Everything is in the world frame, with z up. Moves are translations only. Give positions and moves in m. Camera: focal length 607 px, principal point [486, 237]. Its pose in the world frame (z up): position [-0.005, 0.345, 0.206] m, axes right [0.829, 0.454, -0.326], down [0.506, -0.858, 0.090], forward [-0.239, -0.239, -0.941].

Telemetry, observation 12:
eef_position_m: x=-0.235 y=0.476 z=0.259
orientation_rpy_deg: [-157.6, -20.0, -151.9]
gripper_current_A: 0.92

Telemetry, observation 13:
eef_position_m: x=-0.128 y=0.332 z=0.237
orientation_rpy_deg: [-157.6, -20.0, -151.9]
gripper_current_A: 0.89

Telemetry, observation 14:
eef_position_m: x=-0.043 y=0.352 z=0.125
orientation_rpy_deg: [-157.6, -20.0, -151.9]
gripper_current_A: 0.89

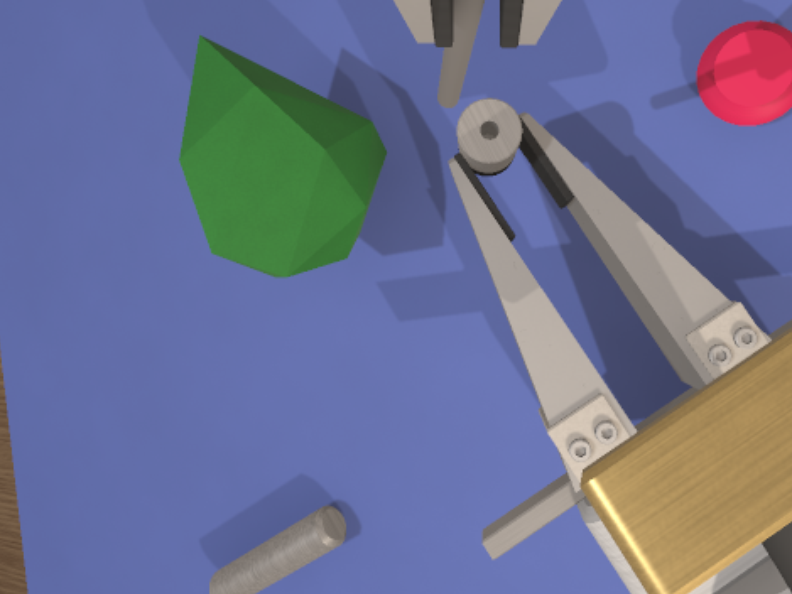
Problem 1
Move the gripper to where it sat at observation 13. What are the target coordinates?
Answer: x=-0.128 y=0.332 z=0.237
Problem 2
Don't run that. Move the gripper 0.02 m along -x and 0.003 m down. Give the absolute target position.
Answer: x=-0.063 y=0.352 z=0.122
